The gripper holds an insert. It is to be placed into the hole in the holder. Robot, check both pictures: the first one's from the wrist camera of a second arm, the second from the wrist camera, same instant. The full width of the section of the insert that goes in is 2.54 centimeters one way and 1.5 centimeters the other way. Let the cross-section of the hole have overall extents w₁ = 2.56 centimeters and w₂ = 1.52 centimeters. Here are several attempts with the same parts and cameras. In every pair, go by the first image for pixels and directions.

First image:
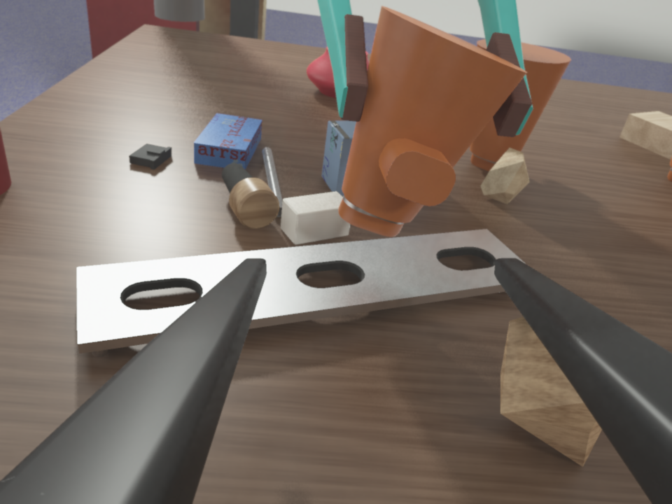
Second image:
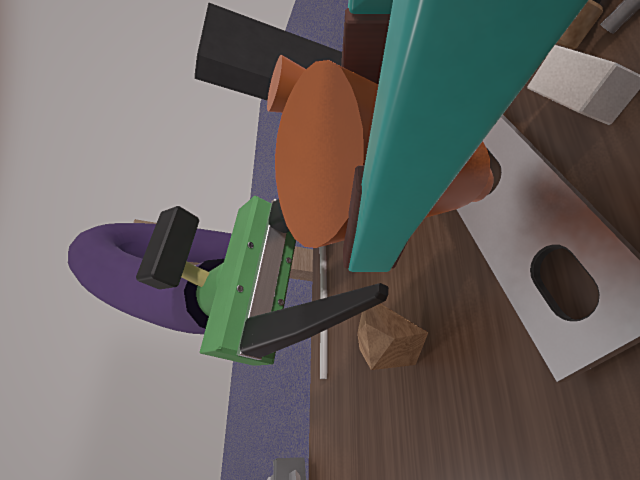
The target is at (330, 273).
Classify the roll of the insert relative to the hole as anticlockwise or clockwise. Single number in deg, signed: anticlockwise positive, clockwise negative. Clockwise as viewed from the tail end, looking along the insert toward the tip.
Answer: -17.7

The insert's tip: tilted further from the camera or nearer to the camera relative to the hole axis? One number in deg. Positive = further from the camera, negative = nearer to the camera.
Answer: -5.9

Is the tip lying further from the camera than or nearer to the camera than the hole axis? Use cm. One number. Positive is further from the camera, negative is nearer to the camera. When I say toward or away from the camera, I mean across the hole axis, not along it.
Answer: 1.21
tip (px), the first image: (367, 222)
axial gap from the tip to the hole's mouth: 1.77 cm

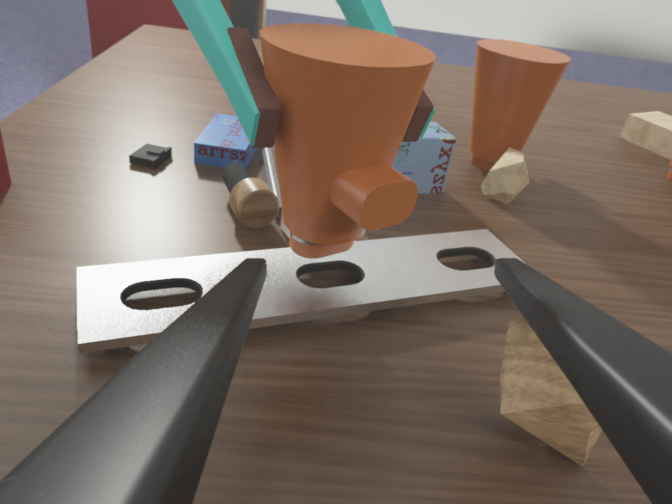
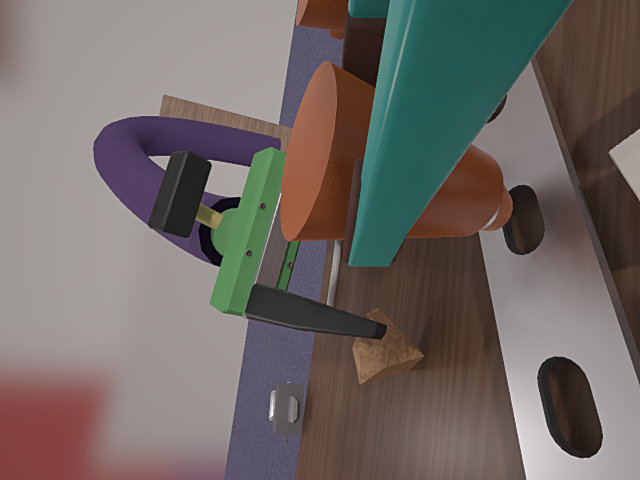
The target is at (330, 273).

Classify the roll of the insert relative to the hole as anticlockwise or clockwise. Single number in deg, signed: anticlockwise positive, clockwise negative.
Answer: 13.0

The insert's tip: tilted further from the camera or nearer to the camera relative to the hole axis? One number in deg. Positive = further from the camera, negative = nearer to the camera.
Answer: 0.0

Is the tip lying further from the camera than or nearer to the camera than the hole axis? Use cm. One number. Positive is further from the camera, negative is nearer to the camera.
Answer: -0.14
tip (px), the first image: (321, 245)
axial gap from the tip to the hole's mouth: 1.30 cm

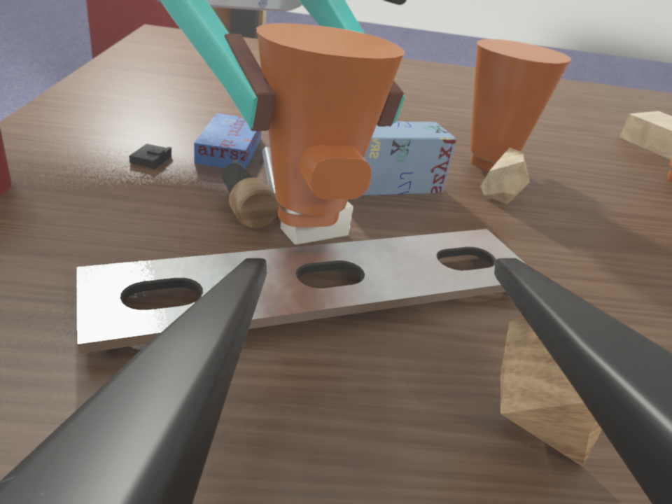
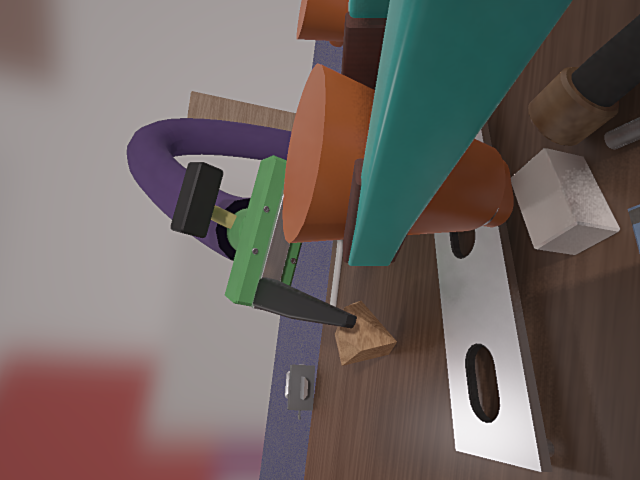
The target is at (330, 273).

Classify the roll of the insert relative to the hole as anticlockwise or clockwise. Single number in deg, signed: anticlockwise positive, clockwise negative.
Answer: -4.2

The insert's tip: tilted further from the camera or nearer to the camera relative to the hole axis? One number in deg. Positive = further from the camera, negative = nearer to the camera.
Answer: -1.5

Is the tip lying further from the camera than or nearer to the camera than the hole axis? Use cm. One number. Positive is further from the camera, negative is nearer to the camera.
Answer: 2.77
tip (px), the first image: (308, 218)
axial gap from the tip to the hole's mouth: 0.71 cm

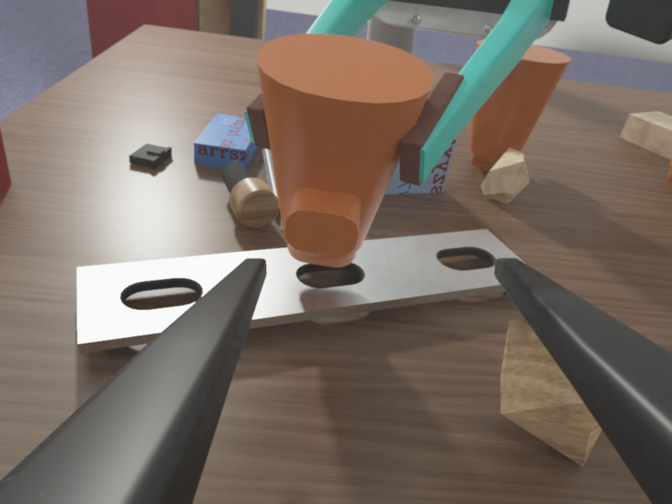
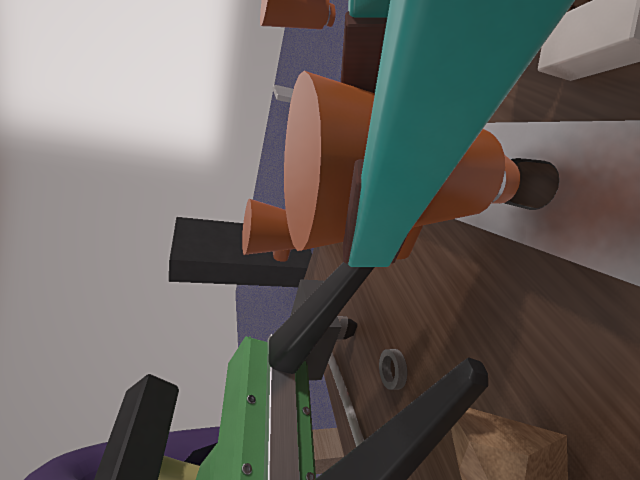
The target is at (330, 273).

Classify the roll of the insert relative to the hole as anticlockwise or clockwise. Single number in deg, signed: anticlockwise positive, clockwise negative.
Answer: -25.4

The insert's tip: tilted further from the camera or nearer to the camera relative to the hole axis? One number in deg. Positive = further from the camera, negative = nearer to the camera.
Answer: 6.6

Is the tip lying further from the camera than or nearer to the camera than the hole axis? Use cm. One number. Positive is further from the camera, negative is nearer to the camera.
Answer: -0.03
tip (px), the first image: (321, 252)
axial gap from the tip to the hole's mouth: 0.89 cm

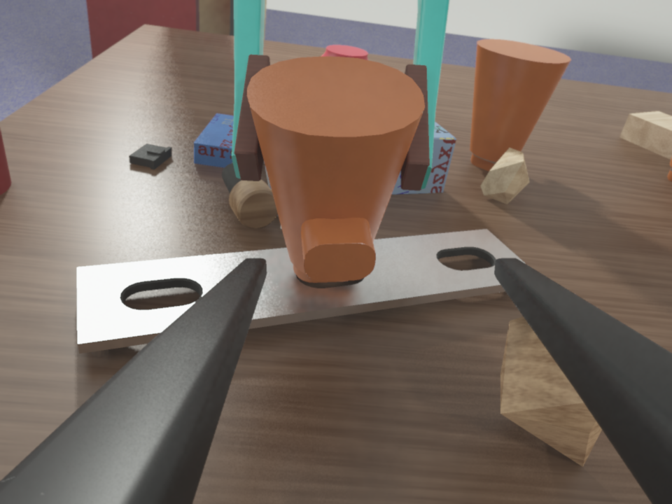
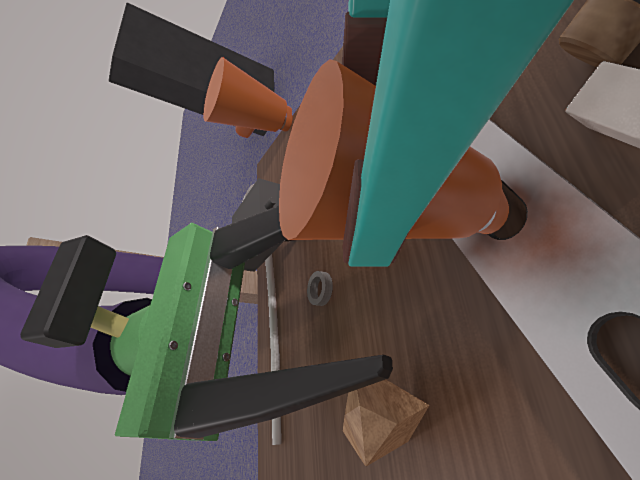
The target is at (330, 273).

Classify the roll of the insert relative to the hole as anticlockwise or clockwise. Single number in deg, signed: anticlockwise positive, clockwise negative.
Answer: -14.5

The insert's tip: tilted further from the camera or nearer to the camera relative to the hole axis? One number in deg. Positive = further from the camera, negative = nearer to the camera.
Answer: 9.9

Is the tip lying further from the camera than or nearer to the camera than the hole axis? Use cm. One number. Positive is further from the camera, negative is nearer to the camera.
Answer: -0.08
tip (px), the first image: (326, 268)
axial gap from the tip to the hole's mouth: 0.25 cm

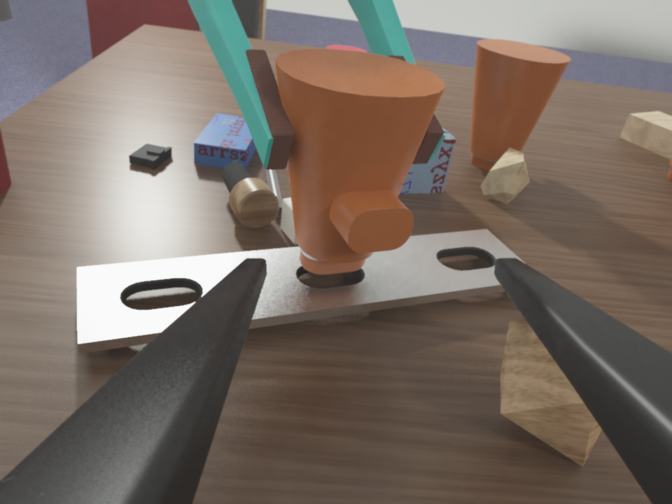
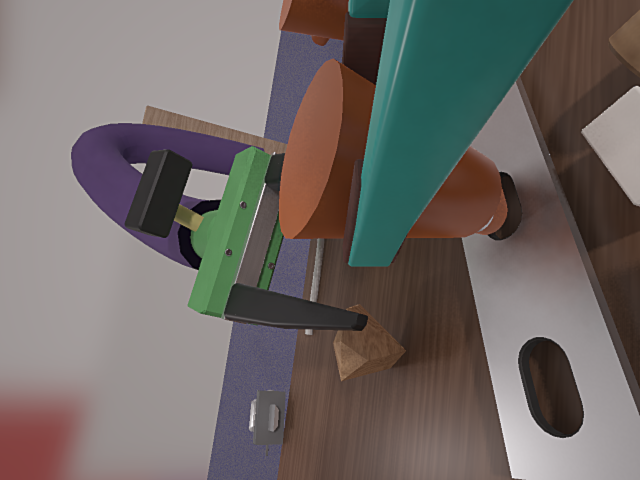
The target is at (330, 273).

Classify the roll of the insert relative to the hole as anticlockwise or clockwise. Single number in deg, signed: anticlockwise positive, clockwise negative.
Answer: 0.0

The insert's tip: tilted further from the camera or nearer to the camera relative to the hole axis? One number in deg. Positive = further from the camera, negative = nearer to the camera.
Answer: 0.0

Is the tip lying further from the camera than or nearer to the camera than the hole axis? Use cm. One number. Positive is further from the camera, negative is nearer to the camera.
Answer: 0.00
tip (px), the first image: (332, 262)
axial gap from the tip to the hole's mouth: 0.52 cm
